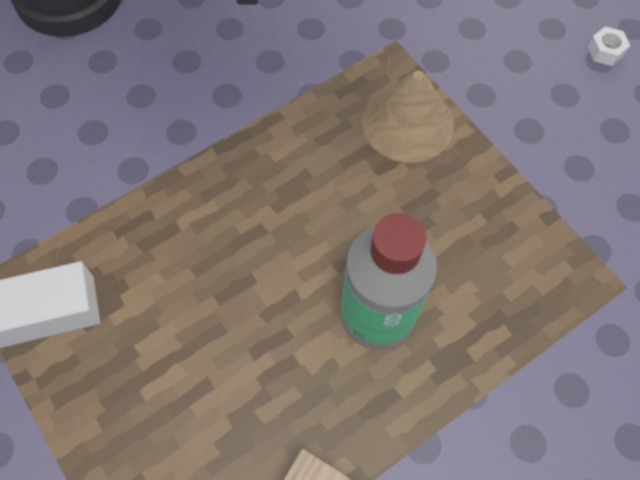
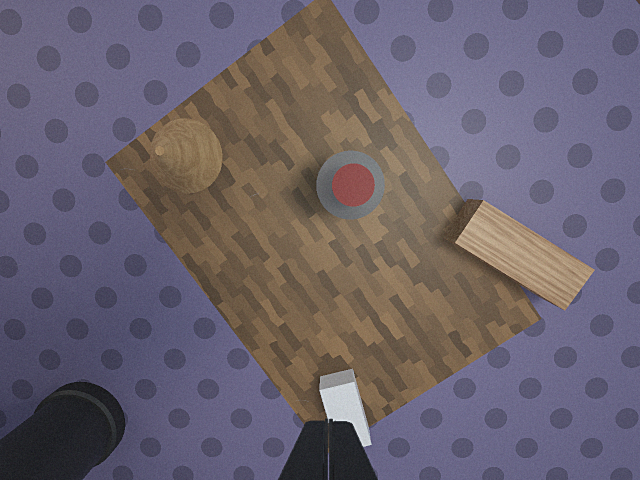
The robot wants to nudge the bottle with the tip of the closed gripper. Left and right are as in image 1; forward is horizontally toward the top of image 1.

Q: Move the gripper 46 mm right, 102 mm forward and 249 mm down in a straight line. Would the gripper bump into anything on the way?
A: No.
